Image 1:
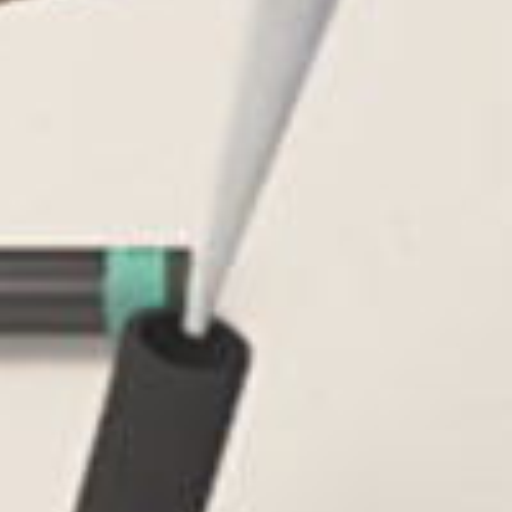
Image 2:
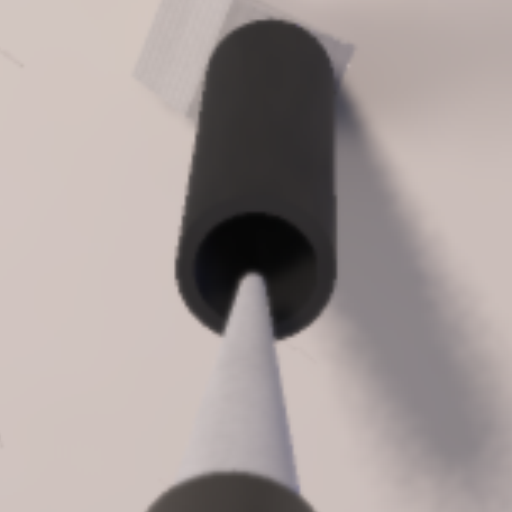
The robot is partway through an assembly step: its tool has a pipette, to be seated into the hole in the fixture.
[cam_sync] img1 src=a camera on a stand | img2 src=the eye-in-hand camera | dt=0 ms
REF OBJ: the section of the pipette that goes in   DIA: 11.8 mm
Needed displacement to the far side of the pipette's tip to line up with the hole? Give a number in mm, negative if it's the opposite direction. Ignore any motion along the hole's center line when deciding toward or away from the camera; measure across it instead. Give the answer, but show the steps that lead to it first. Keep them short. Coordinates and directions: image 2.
Image 2: tip at (252, 285), hole at (255, 270)
Image 1: tip at (195, 329), hole at (188, 341)
Let g be the gap along the axis, d the offset away from image 2's camera, and s the offset to the right in image 2
s ≈ -0.2 mm
In image 2 it looks 1.5 mm out along the axis: 0.39 g + 0.92 d = 1.5
In image 1 it looks 1.6 mm out along the axis: 0.86 g - 0.4 d + 0.31 s = 1.6
Solving: g = 2.2 mm, d = 0.7 mm
So: -0.7

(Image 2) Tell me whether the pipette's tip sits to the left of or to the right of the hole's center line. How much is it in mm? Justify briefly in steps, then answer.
Tip at (252, 285), hole at (255, 270)
Gap along the axis ≈ 2.3 mm
Pushed straight in, it lands at (253, 276)
Its miss has a component of 1.8 px left
Scale that way ≈ 10.11 px/mm
Offset = 1.8 / 10.11 = 0.2 mm
So: 0.2 mm left
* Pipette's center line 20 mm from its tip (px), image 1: (236, 184)
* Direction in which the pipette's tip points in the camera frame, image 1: [-0.28, 0.87, 0.41]
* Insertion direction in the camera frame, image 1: [-0.28, 0.87, 0.41]
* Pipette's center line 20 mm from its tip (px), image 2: (246, 373)
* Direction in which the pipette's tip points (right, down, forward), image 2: [0.06, -0.42, 0.91]
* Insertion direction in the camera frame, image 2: [0.06, -0.42, 0.91]
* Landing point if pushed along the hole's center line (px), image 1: (190, 344)

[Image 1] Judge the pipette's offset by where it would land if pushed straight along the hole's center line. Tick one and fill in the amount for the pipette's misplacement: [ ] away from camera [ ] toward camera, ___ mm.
Toward camera, 0.7 mm

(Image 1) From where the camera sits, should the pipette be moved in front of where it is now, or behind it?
behind
